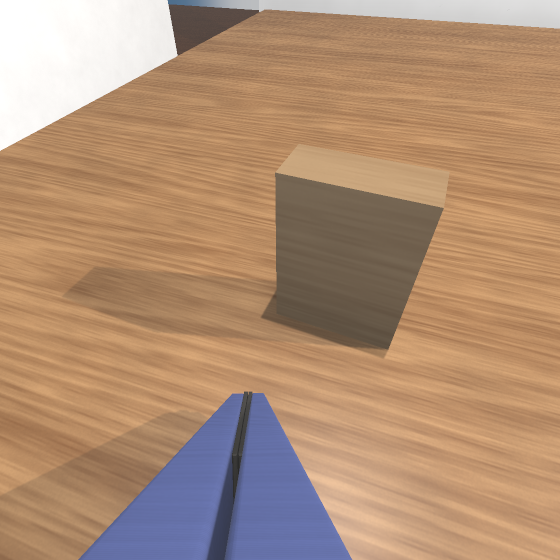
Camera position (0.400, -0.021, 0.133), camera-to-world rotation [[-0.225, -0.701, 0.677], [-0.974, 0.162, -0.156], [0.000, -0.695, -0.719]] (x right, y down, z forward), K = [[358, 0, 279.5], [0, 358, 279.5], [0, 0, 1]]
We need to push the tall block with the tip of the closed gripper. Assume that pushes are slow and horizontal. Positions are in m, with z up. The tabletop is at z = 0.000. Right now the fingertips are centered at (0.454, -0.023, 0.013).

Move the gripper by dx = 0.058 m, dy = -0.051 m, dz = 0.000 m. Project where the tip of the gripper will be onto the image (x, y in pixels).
(335, 271)

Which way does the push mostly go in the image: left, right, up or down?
up

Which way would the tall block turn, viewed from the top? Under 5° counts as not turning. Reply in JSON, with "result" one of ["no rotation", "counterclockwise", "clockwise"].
{"result": "clockwise"}

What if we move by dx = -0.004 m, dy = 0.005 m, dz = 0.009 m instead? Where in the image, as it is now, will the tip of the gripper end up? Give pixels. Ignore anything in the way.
(232, 411)
